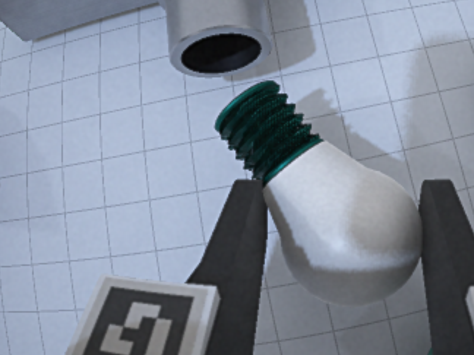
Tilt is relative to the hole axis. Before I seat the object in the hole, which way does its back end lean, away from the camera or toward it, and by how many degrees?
Away from the camera, by 2 degrees.
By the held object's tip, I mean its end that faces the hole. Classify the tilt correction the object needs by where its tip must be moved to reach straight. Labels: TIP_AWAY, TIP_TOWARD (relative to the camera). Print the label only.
TIP_AWAY
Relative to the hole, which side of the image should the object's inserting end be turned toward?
Right
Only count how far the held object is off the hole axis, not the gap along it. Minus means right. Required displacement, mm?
3 mm
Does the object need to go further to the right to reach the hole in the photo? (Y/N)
N
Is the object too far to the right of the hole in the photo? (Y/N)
Y
